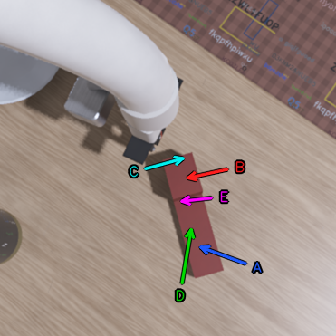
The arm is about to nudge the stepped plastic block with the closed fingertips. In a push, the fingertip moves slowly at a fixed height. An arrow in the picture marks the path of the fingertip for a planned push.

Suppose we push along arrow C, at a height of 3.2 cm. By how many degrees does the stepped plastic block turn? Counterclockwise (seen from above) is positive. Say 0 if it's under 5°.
-21
